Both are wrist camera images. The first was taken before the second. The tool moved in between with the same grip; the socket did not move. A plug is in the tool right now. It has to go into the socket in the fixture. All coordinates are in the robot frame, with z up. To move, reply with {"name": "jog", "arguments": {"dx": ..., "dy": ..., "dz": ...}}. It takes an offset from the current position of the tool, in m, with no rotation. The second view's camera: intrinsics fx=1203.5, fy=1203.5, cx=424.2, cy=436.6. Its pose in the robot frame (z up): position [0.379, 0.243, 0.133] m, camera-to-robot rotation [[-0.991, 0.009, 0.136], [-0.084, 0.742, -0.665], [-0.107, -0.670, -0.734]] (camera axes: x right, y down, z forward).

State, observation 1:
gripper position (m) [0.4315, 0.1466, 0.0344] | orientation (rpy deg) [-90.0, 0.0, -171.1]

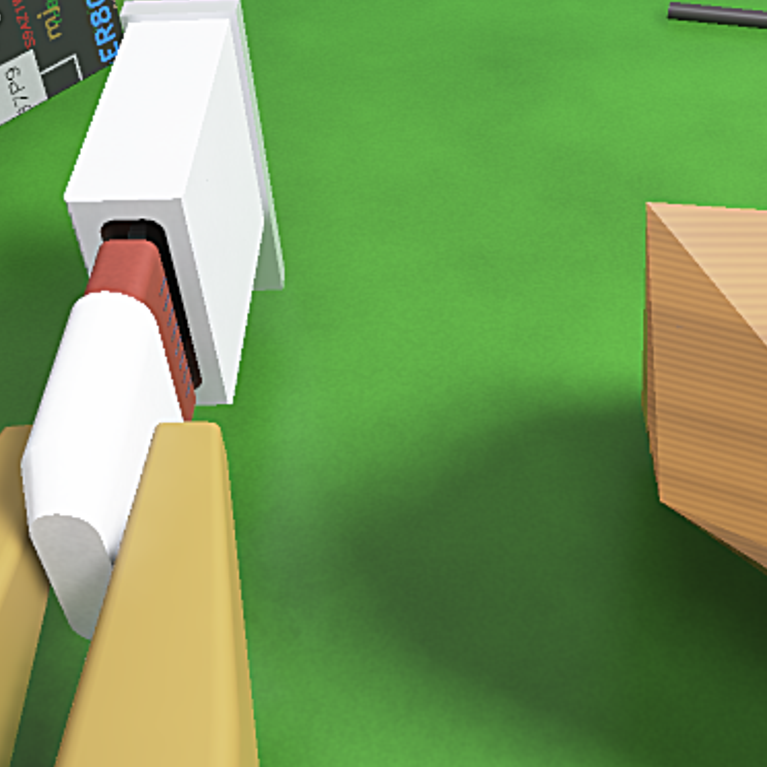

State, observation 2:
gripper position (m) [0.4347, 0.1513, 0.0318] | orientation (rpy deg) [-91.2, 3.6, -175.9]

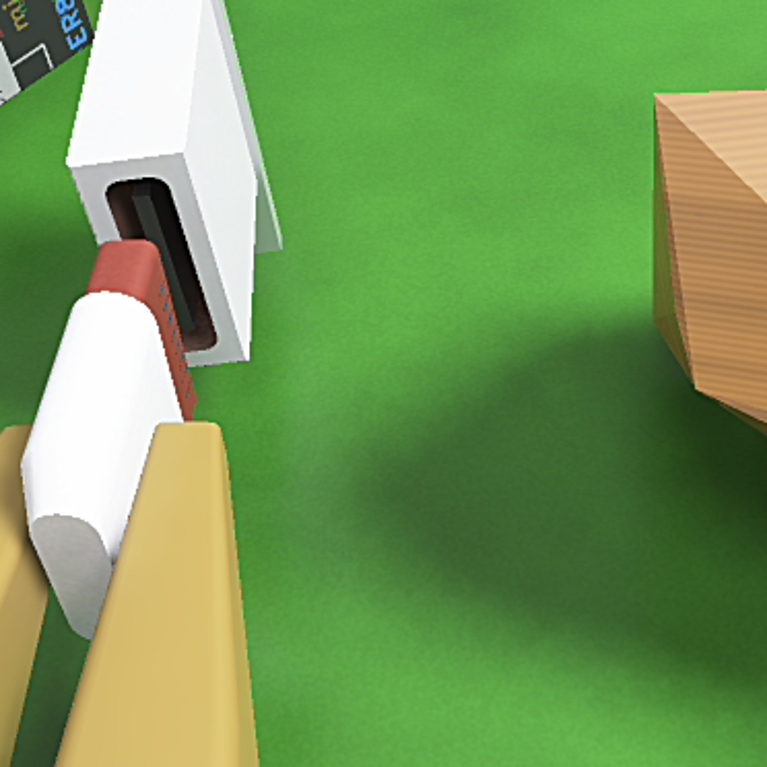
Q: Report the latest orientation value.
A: [-91.2, 3.6, -175.9]
